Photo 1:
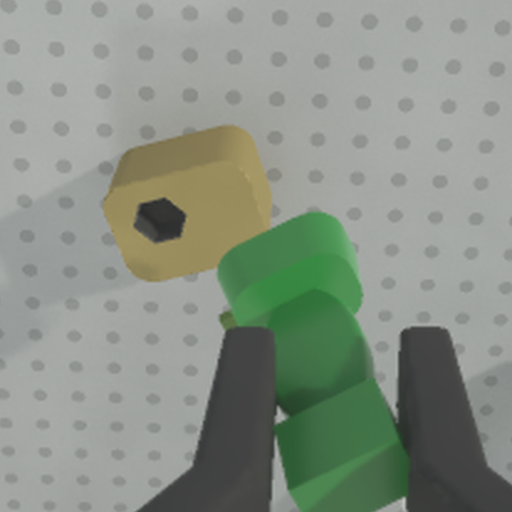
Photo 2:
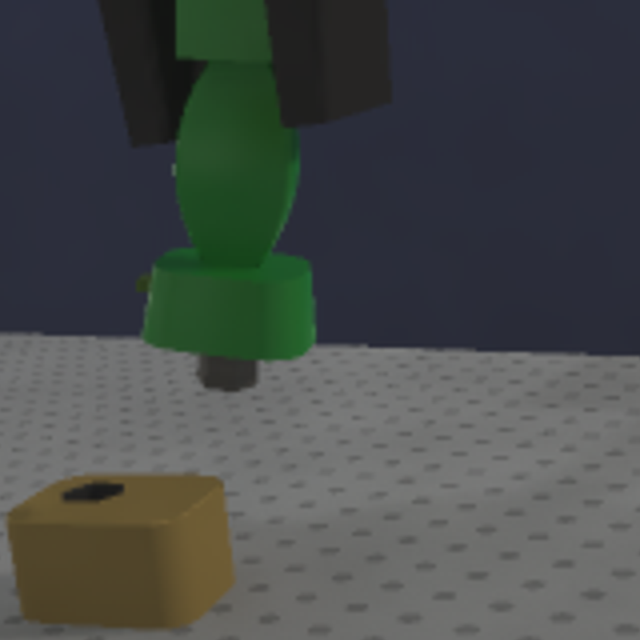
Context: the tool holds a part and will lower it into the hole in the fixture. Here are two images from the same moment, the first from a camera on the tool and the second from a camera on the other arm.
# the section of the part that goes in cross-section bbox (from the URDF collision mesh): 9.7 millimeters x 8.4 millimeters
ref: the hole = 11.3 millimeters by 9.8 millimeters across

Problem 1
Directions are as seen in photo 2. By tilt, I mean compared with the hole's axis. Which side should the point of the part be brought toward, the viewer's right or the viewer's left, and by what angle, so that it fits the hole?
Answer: The viewer's right, 8°
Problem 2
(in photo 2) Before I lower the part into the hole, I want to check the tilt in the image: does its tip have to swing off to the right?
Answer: Yes
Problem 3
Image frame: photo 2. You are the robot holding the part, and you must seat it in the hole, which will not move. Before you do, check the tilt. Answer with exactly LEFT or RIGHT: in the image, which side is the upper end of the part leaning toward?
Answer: RIGHT
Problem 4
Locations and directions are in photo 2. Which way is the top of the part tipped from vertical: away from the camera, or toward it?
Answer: toward
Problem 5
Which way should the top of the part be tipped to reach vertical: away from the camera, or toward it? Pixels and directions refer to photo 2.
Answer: away
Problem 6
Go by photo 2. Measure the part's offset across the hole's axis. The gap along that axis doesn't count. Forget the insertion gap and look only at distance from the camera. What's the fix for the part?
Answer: Move it away from the camera.
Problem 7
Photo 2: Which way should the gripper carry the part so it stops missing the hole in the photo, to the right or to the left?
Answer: It should carry it to the left.
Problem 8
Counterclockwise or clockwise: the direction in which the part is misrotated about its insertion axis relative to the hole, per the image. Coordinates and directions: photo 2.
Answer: counterclockwise
